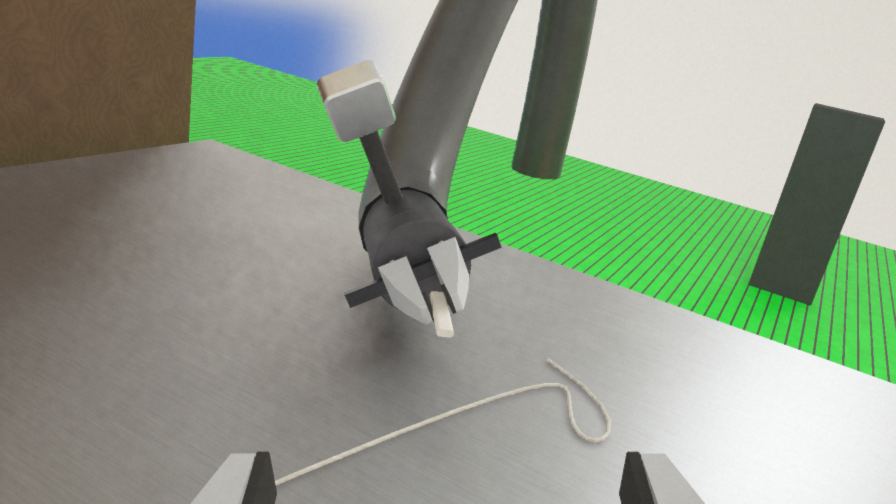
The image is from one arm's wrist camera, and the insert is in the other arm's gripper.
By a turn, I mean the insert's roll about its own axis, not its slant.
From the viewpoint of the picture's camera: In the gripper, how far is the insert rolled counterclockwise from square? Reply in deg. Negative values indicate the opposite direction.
-29

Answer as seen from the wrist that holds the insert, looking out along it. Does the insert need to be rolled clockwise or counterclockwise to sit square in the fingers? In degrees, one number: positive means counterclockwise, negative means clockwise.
-29

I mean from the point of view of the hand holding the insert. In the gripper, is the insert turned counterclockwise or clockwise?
Counterclockwise

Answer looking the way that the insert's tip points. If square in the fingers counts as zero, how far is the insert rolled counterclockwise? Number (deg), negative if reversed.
+29
